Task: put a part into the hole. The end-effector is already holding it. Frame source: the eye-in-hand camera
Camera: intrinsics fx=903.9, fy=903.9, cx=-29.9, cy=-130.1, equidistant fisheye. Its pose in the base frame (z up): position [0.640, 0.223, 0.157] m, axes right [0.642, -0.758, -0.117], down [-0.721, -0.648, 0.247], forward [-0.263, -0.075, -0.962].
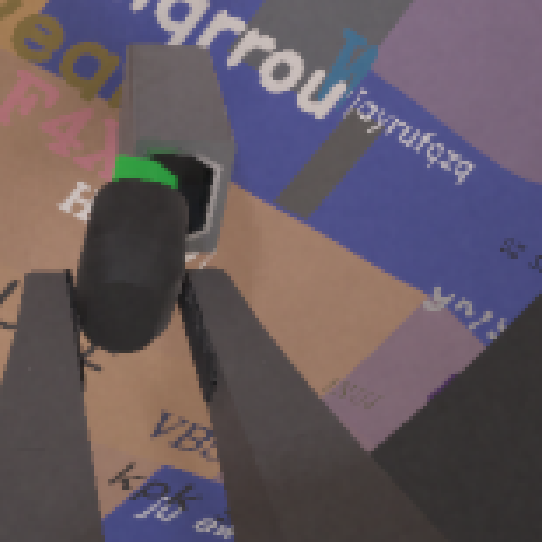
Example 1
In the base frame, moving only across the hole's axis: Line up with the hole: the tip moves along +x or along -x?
+x
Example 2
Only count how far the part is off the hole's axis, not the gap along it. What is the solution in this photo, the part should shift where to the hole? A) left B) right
B
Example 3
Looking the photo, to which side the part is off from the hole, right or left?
Left
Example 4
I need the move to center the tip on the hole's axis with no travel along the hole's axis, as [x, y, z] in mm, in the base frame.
[4.0, -4.8, 0.0]
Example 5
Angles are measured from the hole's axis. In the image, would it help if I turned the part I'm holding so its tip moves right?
No
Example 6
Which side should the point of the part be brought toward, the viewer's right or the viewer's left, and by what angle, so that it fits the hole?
The viewer's left, 7°
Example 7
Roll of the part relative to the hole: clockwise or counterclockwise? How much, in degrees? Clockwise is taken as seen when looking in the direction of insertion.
4° clockwise
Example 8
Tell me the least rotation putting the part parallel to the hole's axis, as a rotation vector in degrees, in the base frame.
[5, 5, 0]
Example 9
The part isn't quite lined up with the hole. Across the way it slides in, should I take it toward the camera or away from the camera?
away
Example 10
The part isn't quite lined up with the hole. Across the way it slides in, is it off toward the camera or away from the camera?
toward
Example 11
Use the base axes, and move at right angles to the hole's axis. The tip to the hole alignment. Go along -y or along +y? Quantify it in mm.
4.8 mm -y
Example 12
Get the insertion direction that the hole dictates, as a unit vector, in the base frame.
[0.00, 0.00, -1.00]
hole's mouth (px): [177, 198]
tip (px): [139, 201]
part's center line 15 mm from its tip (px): [131, 259]
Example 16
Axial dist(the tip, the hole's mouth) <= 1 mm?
yes
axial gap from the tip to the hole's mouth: 0.9 mm
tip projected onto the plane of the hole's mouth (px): [139, 198]
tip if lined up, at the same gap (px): [178, 202]
